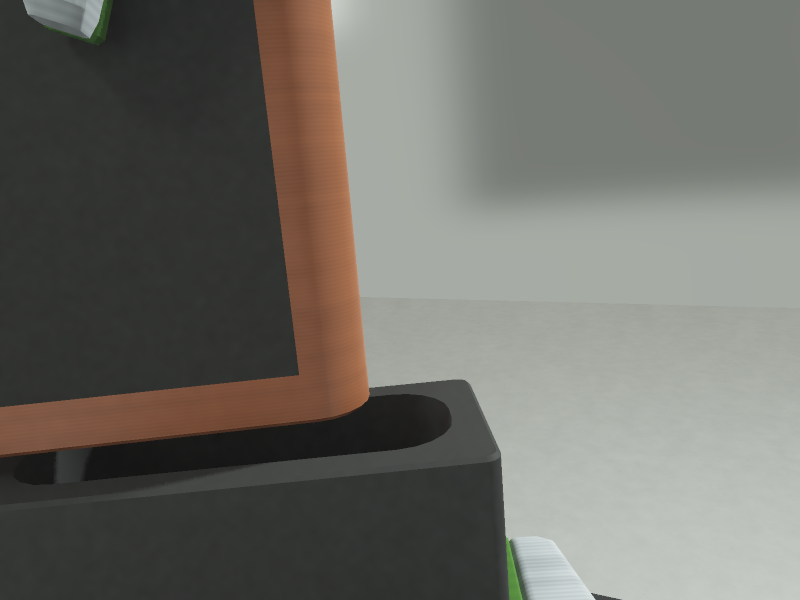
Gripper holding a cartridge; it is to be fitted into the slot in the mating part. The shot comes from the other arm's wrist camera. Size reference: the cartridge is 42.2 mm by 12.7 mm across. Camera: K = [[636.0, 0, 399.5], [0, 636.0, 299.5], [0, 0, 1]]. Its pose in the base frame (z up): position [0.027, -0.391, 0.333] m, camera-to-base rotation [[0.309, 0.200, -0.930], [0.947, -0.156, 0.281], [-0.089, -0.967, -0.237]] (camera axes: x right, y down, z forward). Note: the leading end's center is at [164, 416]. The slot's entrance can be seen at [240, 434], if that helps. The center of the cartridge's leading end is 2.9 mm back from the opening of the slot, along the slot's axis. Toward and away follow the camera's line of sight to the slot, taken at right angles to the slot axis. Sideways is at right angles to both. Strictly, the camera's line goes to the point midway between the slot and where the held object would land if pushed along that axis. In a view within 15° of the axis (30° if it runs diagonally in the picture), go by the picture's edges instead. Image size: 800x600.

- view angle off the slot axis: 68.0°
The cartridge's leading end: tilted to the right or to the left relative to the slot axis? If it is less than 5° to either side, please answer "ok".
ok
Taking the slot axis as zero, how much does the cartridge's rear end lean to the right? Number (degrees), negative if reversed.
0.2
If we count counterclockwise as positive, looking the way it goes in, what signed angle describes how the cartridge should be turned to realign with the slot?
-2.7°
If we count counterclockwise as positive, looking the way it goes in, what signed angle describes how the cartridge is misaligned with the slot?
2.7°
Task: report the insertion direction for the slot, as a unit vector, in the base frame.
[0.03, -0.01, -1.00]
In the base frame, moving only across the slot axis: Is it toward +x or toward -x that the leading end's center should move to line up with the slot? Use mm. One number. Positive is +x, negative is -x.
1
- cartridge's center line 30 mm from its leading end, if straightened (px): [111, 114]
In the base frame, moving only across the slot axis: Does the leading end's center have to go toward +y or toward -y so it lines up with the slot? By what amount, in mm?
+y, 7 mm
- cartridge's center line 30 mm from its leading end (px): [112, 114]
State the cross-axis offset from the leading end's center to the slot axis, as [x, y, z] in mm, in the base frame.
[1.5, 7.1, 0.0]
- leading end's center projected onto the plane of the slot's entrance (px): [169, 443]
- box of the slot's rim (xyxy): [13, 394, 451, 483]
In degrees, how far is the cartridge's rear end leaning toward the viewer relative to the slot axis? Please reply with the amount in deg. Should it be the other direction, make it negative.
0.4
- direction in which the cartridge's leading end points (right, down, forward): [0.08, 0.97, 0.22]
